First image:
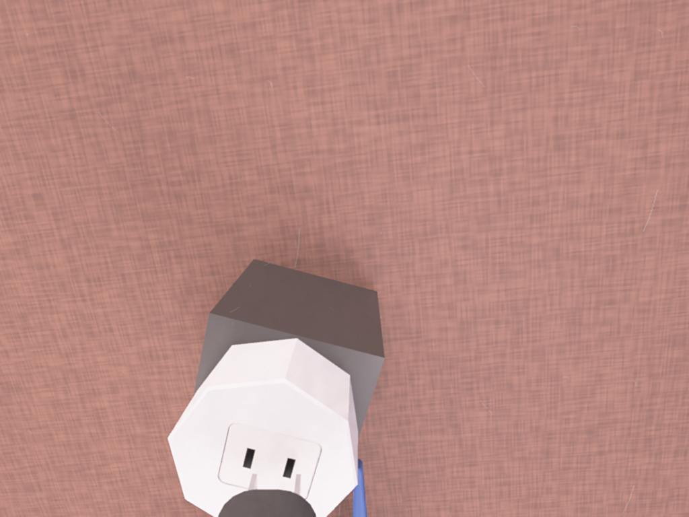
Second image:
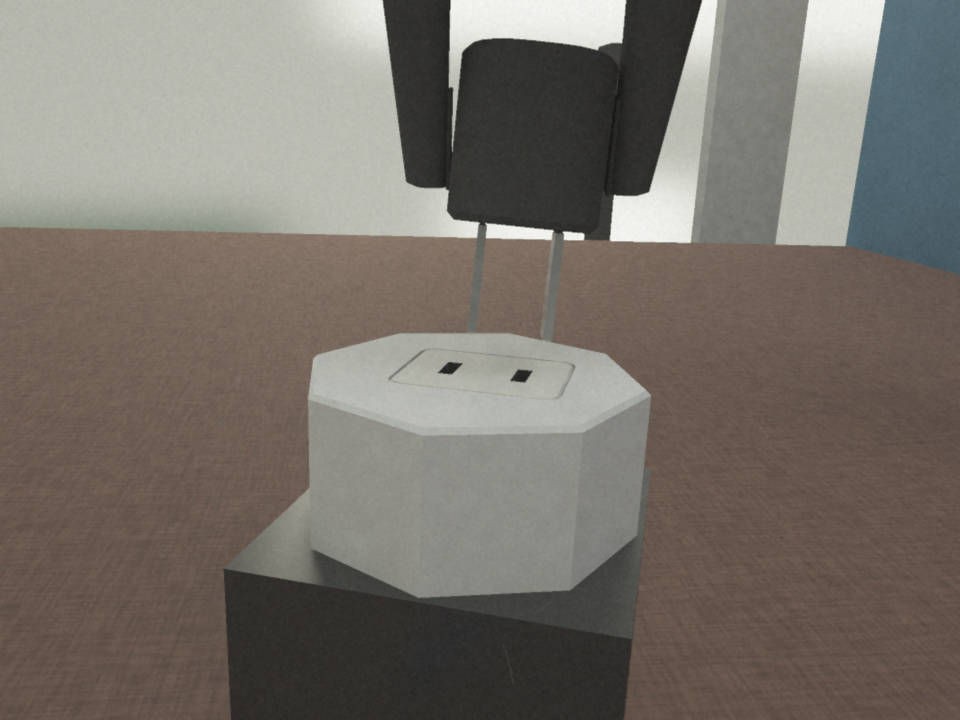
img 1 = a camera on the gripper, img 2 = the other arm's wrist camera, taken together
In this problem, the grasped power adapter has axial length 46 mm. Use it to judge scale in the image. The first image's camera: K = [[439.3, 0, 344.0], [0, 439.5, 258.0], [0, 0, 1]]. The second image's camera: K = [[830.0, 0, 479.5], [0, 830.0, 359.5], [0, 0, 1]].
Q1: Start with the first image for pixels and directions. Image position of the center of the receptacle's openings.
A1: (269, 463)
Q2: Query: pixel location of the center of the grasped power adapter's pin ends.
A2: (276, 482)
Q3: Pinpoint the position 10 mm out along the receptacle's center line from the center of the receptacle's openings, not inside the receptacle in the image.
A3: (262, 488)
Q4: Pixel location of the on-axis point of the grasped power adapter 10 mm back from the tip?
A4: (272, 507)
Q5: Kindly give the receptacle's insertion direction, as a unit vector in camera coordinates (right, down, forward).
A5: [0.03, -0.28, 0.96]
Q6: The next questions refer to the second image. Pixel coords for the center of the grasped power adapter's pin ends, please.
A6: (508, 335)
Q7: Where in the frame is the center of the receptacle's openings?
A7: (485, 371)
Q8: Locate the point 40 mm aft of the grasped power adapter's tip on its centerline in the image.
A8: (535, 92)
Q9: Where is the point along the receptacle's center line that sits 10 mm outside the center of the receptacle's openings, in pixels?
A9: (488, 315)
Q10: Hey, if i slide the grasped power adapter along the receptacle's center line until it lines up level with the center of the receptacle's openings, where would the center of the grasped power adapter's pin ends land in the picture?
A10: (506, 373)
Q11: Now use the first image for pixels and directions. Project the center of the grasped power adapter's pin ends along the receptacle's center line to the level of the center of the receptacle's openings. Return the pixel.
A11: (280, 465)
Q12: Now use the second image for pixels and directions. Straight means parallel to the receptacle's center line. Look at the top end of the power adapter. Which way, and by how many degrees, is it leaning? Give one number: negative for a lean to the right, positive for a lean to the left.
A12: -3.5°
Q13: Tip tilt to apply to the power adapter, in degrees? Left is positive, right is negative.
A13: -3.5°
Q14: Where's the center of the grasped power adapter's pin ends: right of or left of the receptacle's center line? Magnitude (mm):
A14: right, 4 mm
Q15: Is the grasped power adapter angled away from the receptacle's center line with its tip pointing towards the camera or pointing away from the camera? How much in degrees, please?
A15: towards, 6.2°
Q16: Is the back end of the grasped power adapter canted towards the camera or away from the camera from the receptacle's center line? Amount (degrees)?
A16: away, 6.2°
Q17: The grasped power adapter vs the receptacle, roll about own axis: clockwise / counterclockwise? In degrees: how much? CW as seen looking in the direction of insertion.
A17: counterclockwise, 13.4°
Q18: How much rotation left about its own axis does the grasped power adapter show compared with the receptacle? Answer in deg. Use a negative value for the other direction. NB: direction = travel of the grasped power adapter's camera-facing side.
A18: -13.4
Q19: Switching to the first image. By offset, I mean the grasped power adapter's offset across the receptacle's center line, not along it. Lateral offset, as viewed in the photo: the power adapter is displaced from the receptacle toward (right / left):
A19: Right
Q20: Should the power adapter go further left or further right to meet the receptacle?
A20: left
